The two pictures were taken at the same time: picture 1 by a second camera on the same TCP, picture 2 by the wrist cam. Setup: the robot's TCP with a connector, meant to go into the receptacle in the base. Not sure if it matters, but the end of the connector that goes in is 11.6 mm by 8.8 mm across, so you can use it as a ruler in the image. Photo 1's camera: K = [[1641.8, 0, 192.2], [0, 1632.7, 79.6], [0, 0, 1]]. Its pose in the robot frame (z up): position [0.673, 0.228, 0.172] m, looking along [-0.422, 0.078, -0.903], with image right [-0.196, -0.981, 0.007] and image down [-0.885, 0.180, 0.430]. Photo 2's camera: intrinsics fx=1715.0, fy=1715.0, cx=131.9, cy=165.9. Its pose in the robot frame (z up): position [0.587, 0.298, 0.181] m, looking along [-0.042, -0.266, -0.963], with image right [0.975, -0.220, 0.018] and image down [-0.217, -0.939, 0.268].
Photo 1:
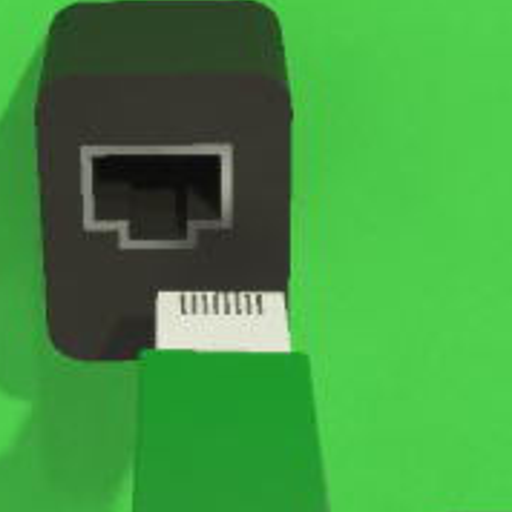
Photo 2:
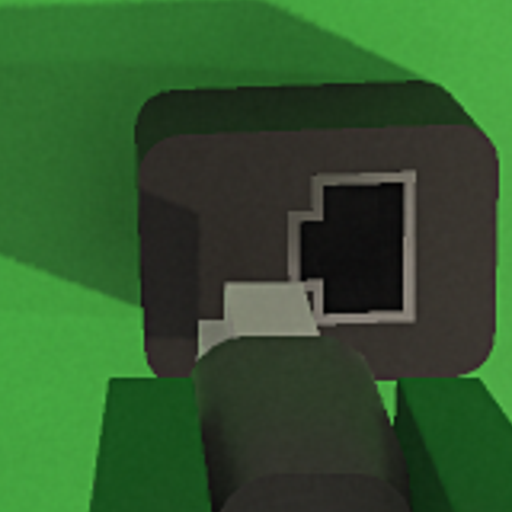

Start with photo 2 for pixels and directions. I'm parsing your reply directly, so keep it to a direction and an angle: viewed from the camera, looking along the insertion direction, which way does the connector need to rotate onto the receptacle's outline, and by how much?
counterclockwise 2°

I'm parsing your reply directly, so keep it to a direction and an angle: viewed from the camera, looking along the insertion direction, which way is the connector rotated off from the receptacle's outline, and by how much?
clockwise 2°

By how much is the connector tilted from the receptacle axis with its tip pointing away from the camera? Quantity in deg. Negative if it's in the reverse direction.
-1

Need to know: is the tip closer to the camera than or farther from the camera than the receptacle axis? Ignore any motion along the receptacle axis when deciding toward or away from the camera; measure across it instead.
farther

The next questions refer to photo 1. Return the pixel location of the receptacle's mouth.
(156, 187)

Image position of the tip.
(218, 320)

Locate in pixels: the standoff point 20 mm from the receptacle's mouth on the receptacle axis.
(153, 303)

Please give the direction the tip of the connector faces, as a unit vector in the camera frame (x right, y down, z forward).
[-0.02, -0.43, 0.90]

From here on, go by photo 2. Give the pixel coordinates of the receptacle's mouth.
(363, 248)

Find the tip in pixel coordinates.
(261, 345)

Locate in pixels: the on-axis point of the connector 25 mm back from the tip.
(293, 478)

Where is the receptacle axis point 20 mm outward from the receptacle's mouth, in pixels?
(401, 329)

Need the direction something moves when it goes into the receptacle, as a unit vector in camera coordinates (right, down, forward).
[-0.02, -0.27, 0.96]

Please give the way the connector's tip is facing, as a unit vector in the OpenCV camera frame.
[-0.02, -0.28, 0.96]

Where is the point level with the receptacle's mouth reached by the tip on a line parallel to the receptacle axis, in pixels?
(253, 313)

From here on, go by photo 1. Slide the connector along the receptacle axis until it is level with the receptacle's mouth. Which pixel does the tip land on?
(217, 275)

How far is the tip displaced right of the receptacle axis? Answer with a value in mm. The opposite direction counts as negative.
6
